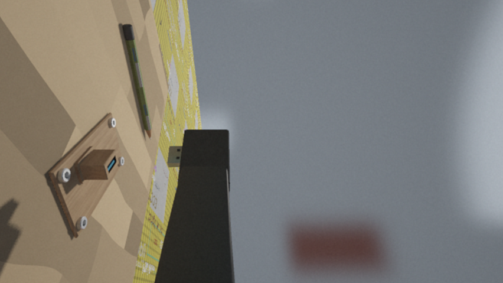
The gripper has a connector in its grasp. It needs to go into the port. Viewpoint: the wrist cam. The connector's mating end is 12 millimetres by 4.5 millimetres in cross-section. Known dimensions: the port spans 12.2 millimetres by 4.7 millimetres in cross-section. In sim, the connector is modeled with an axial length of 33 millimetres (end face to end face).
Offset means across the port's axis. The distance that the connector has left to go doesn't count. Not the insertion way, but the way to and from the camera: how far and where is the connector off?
2.4 mm too close to the camera
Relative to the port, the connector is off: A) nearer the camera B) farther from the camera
A
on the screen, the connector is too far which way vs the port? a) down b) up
b
